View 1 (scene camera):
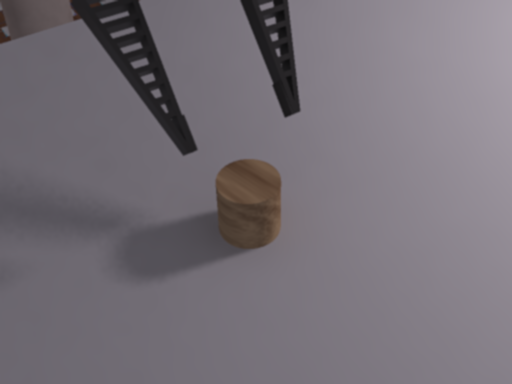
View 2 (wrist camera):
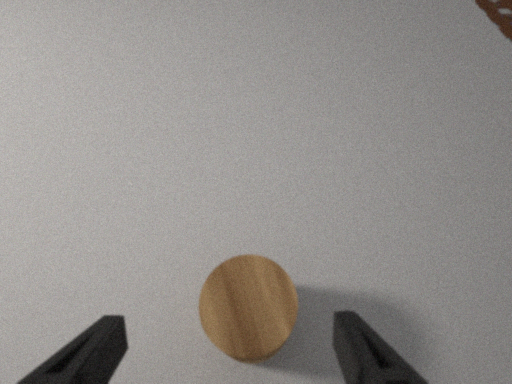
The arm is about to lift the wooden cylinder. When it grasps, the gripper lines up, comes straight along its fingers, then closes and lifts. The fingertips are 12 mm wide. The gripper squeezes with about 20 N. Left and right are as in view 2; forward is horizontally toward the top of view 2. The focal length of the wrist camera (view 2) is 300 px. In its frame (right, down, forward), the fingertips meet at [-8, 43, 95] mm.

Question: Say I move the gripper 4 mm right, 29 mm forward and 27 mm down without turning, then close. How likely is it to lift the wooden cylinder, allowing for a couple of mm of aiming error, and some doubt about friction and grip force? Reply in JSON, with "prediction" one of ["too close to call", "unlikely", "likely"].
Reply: {"prediction": "too close to call"}
